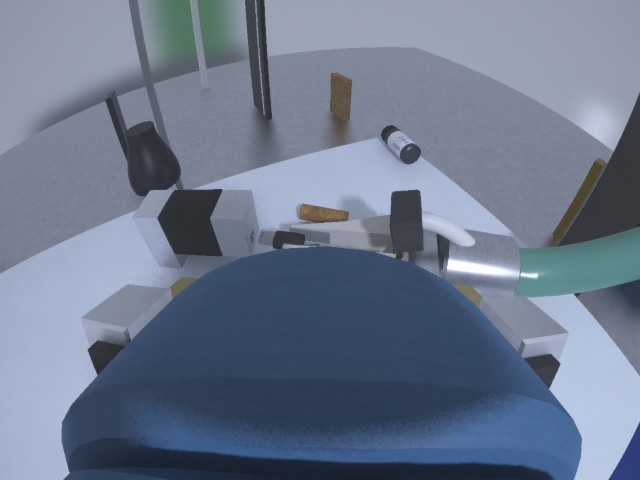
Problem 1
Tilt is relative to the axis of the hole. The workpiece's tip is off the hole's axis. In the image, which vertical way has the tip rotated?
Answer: Up
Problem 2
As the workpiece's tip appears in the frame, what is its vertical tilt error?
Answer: Tip tilted up
